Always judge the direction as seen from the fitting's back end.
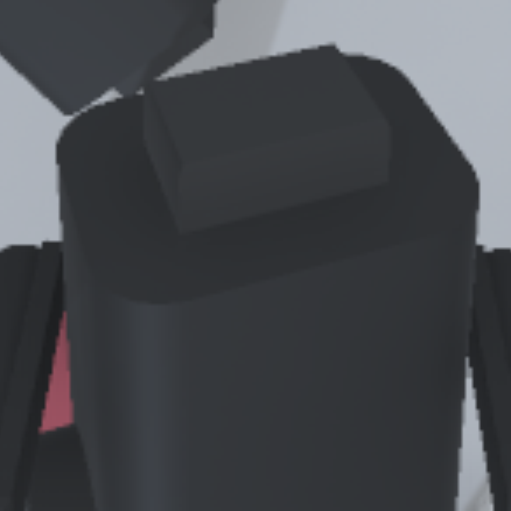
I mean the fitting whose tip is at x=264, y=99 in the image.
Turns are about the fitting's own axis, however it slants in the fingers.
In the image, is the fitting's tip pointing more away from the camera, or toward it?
toward
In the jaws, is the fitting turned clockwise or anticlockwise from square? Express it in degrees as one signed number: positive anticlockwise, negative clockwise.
-20
